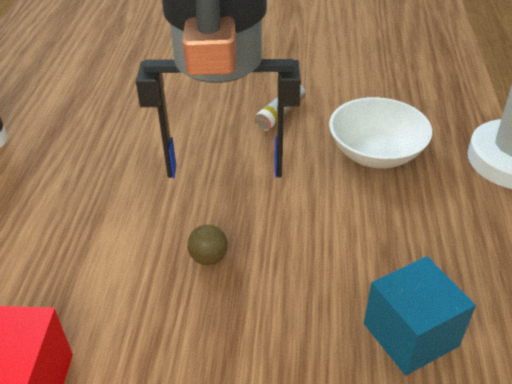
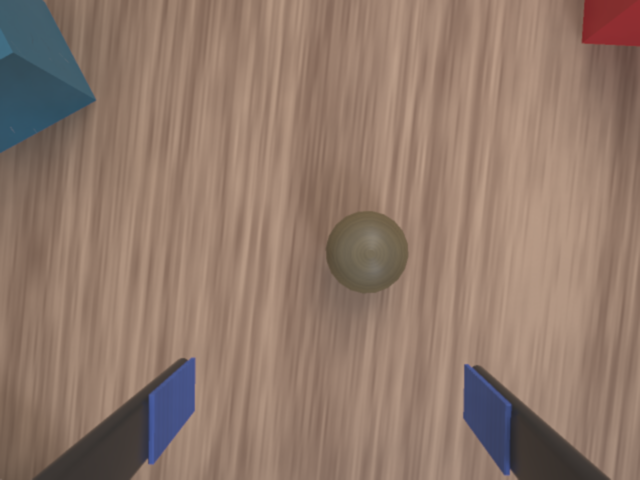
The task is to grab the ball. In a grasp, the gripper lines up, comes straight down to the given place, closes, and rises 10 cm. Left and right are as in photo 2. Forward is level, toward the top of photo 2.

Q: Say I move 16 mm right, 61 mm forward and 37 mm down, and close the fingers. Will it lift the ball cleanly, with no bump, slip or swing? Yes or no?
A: No

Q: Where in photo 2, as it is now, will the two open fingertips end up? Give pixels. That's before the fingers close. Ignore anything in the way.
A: [264, 196] and [475, 199]

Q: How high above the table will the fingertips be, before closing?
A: 25 mm
